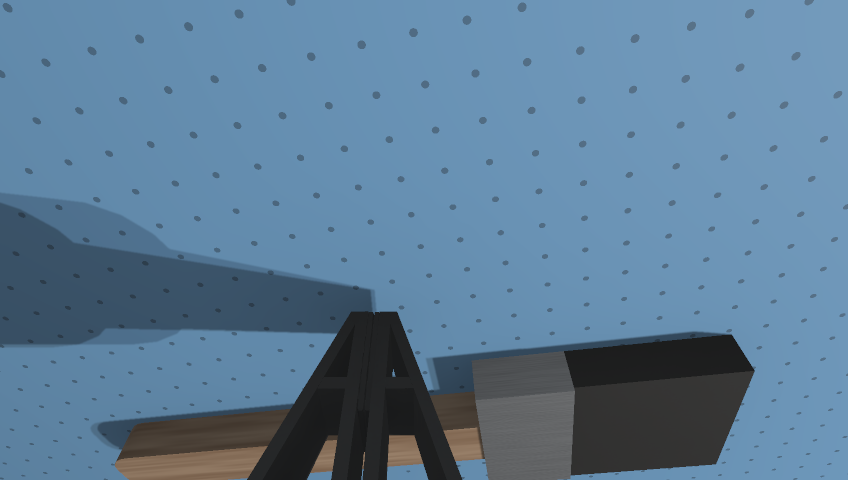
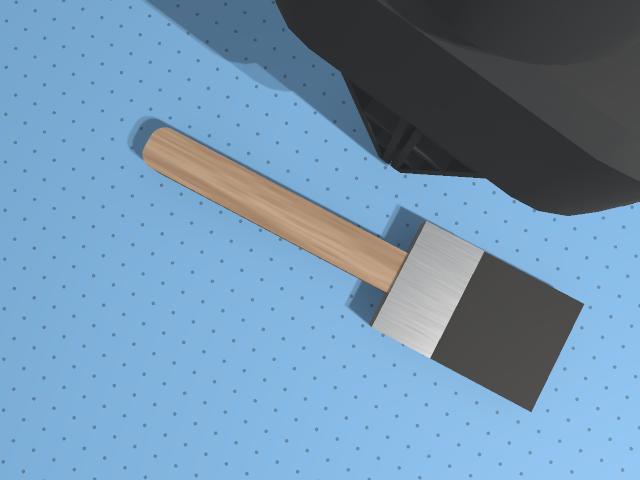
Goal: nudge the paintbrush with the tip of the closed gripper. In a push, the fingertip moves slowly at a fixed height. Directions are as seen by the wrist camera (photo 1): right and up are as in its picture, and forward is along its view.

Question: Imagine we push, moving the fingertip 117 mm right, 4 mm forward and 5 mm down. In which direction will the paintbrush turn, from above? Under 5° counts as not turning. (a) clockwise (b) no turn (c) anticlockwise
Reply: b
